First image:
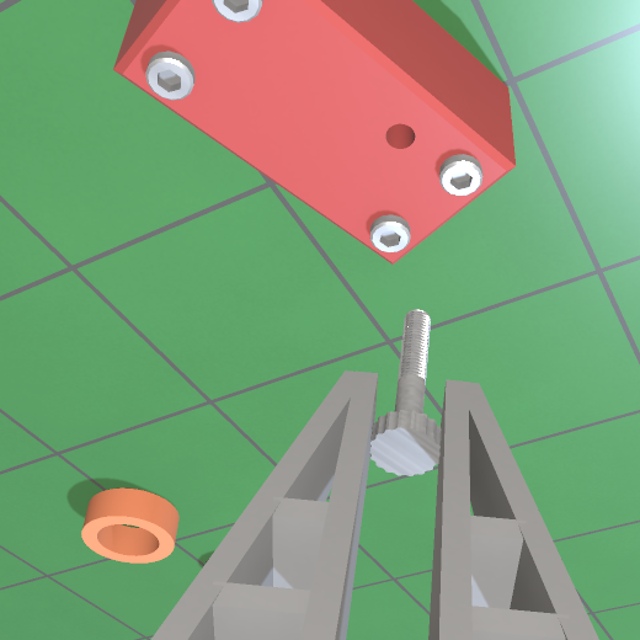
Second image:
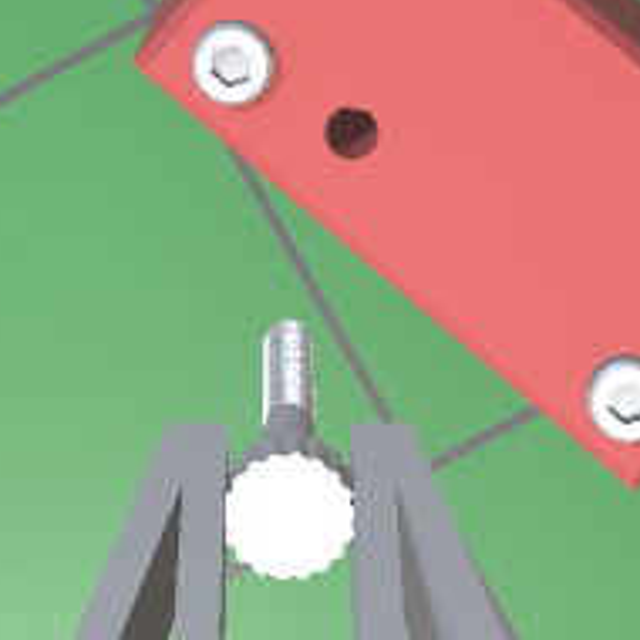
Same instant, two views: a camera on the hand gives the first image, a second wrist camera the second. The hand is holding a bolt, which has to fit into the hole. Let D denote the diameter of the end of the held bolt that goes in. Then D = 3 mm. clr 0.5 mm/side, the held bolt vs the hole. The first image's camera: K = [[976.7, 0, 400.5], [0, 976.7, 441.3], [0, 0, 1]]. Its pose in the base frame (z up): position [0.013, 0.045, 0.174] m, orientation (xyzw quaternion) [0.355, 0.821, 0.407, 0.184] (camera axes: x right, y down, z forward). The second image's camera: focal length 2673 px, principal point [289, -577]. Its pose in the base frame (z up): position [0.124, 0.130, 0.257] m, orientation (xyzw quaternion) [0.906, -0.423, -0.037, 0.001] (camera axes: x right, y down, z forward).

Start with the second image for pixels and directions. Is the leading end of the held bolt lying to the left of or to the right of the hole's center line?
left

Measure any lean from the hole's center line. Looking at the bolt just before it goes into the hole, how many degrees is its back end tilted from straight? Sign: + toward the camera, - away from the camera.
-5°

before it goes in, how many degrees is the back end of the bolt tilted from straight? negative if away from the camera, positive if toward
-5°

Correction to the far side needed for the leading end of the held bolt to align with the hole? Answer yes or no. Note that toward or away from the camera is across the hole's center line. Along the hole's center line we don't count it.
no
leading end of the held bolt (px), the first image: [417, 318]
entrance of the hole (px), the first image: [400, 136]
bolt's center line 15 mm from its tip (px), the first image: [408, 415]
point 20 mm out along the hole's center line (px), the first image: [398, 235]
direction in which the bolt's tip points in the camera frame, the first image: [0.07, -0.74, 0.67]
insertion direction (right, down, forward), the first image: [0.01, -0.80, 0.60]
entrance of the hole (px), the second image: [351, 132]
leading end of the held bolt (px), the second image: [288, 341]
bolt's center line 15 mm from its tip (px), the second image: [288, 467]
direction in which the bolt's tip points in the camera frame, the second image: [0.00, -0.12, 0.99]
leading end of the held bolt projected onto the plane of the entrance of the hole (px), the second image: [321, 159]
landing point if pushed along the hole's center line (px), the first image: [418, 124]
